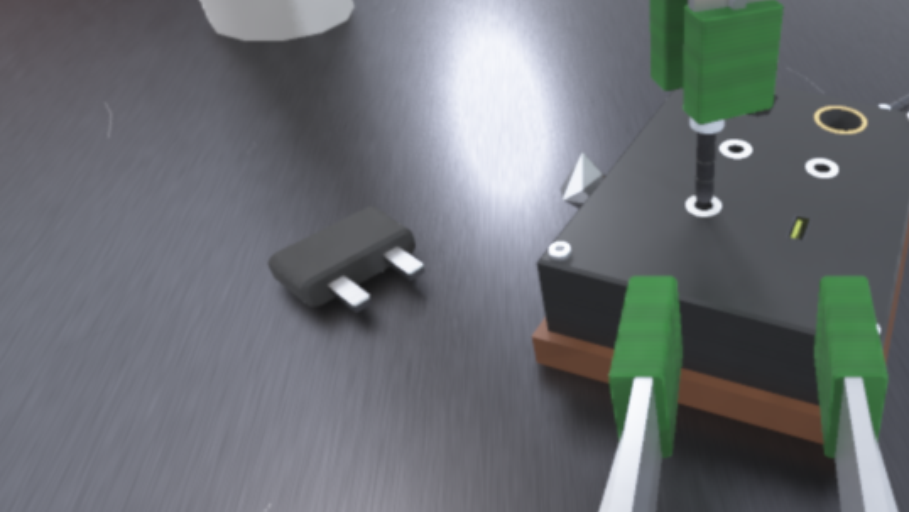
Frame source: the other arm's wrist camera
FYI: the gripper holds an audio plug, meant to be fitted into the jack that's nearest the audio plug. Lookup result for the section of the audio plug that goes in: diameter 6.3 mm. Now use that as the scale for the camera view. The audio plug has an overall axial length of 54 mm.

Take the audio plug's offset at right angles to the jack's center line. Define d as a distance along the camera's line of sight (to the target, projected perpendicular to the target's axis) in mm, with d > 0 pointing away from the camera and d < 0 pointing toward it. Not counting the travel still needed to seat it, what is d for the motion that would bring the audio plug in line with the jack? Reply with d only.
-3
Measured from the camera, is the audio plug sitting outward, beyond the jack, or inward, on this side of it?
Outward
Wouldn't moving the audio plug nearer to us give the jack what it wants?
Yes
